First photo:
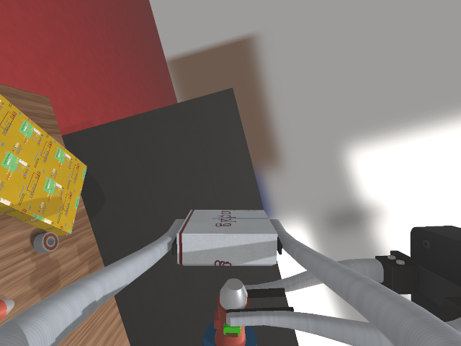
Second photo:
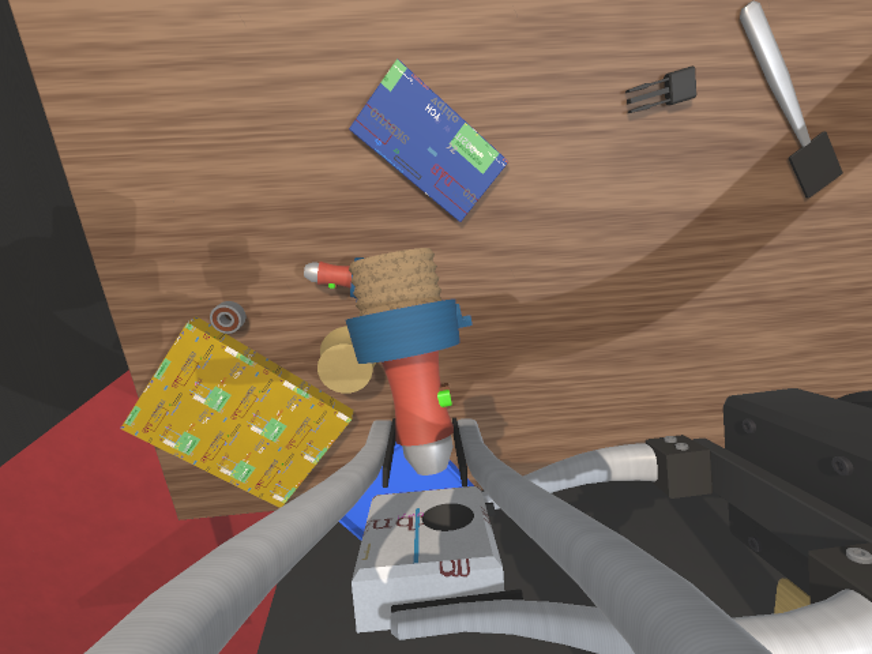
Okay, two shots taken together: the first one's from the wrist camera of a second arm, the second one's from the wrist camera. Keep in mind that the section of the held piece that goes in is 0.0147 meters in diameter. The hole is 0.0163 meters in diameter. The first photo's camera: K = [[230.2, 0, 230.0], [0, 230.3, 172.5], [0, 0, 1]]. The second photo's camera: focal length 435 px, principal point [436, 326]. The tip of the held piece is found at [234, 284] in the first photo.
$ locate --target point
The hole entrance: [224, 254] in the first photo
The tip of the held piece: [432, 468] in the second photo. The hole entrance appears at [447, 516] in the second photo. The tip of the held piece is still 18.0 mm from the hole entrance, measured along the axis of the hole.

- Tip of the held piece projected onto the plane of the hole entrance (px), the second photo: [437, 527]
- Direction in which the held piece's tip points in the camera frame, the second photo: [0.19, 0.98, 0.04]
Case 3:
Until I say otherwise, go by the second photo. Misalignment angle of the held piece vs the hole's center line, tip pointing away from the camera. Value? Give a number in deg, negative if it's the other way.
-3
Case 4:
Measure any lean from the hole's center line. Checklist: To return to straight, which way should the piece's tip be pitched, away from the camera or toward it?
The tip should be pitched 3° away from the camera.
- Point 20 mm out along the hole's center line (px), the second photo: [442, 454]
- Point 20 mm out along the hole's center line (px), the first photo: [224, 291]
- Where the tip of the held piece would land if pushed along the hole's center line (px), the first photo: [234, 251]
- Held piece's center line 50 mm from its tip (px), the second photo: [399, 302]
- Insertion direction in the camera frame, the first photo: [0.01, -0.99, -0.11]
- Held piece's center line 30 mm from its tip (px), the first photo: [230, 331]
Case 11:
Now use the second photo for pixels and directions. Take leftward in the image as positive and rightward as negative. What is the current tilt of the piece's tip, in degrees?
-6°
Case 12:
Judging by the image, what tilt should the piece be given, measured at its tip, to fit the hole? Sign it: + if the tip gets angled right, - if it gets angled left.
-6°
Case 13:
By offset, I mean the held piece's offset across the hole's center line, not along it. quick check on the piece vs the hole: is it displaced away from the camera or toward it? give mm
toward the camera, 5 mm
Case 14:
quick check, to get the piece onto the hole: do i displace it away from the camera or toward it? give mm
away from the camera, 5 mm
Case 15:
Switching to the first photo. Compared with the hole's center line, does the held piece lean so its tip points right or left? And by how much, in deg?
Right, 3°
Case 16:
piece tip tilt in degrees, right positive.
3
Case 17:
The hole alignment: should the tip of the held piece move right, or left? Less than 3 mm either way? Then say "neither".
Left
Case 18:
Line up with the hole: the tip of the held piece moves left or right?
Left
